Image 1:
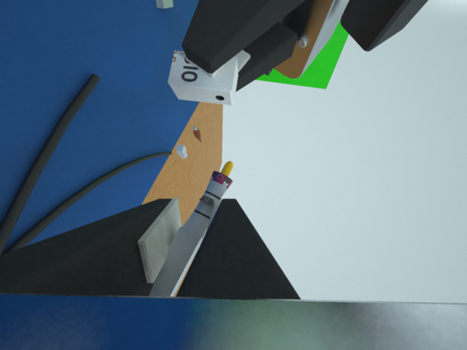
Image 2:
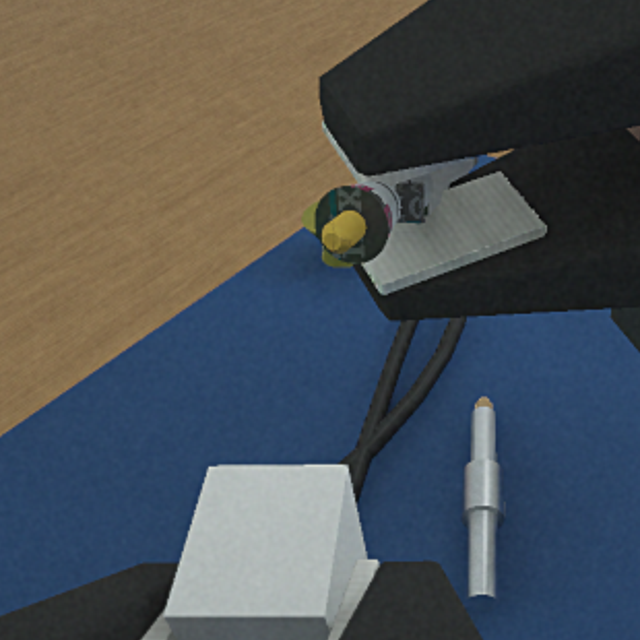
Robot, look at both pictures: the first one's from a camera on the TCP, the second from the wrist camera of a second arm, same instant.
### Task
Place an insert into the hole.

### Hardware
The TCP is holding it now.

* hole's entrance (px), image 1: [219, 98]
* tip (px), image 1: [230, 162]
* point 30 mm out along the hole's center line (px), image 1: [209, 163]
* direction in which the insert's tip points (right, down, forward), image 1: [0.45, -0.86, 0.26]
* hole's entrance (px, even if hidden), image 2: [292, 499]
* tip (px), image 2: [332, 241]
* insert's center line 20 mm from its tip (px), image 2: [380, 201]
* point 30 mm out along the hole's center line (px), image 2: [332, 302]
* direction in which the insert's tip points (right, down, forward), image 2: [-0.17, 0.49, -0.85]
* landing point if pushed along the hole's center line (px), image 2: [289, 430]
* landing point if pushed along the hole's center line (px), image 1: [240, 98]
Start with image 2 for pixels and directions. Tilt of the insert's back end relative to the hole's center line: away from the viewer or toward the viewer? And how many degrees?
away, 15°
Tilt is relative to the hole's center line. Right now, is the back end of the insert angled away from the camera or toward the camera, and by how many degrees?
Away from the camera, 15 degrees
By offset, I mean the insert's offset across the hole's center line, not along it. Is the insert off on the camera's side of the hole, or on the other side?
the camera's side
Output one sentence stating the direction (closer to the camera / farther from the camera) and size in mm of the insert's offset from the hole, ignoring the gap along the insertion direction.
The insert is 9.3 mm closer to the camera.
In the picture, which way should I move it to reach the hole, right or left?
right
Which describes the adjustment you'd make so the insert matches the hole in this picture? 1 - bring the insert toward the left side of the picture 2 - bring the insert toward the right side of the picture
2
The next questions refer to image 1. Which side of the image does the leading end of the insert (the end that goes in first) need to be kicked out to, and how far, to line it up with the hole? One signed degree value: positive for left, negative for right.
19°
